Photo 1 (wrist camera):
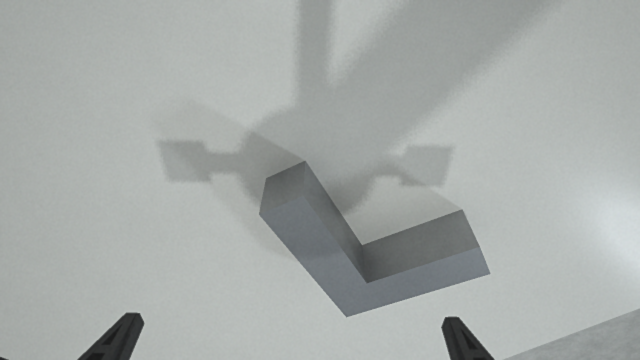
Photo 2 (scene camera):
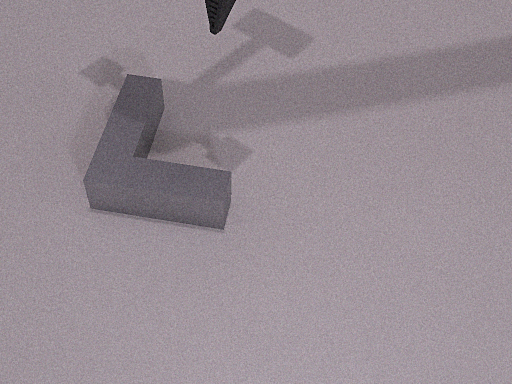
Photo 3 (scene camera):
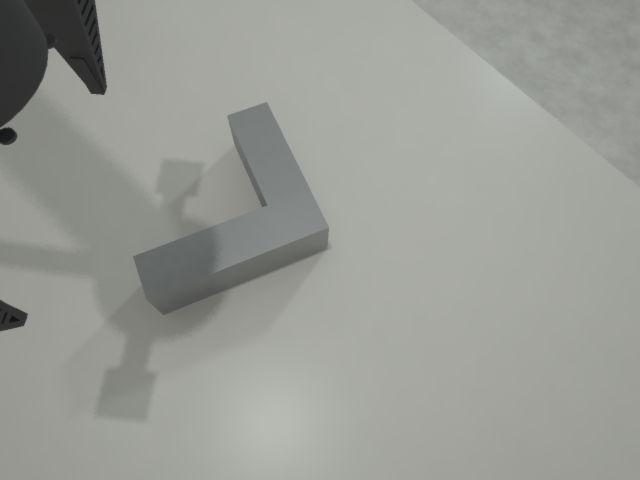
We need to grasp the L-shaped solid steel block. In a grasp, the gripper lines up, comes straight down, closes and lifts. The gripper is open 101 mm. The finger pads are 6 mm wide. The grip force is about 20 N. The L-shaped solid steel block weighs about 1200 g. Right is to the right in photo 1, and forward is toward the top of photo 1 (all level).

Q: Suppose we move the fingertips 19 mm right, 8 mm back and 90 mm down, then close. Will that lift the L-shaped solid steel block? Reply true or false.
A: false
